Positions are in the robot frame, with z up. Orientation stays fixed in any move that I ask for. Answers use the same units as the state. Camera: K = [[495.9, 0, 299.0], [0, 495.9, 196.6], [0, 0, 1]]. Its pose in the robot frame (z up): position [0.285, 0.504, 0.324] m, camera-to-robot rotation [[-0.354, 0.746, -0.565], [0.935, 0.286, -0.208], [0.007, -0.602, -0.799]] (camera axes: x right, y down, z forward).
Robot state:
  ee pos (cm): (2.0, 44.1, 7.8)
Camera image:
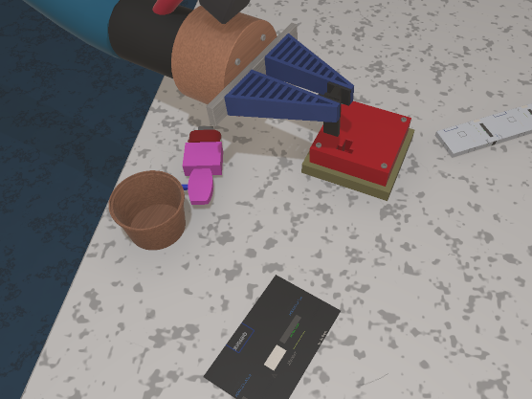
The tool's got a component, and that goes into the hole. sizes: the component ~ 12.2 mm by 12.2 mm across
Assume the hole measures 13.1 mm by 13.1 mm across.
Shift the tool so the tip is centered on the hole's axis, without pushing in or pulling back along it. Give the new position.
(1.4, 45.2, 7.8)
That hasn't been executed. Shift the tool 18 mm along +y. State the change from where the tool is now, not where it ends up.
(0.0, 1.8, 0.0)
